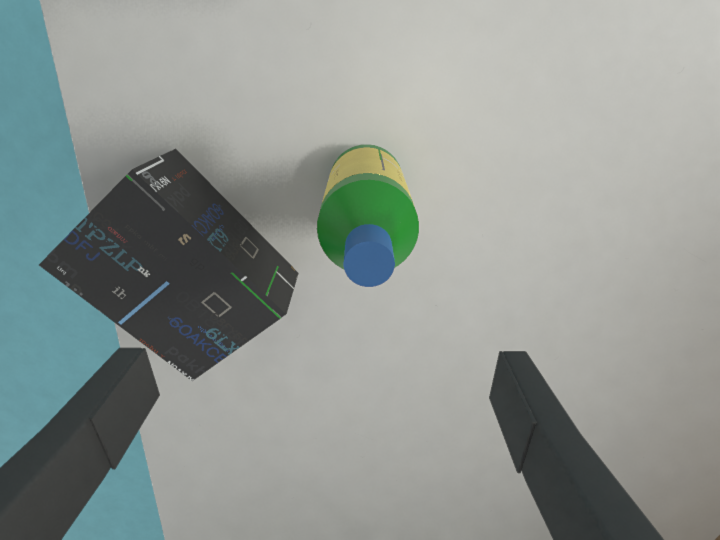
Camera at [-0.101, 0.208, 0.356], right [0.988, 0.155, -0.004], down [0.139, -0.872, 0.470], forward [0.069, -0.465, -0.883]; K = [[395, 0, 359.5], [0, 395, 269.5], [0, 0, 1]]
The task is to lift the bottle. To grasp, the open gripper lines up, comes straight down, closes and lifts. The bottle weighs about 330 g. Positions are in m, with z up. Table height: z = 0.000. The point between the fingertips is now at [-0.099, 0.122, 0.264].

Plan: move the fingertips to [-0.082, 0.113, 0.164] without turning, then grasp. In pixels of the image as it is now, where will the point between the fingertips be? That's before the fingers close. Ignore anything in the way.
[368, 262]

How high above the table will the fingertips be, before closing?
0.164 m

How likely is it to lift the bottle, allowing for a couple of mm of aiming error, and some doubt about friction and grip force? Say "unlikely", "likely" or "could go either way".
could go either way

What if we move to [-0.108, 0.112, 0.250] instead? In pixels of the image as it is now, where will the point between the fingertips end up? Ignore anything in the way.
[297, 363]

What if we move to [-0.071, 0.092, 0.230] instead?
[386, 376]

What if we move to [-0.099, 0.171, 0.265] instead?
[345, 228]

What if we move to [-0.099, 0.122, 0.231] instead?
[330, 313]

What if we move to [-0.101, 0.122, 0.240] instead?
[322, 325]

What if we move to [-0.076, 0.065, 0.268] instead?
[367, 503]
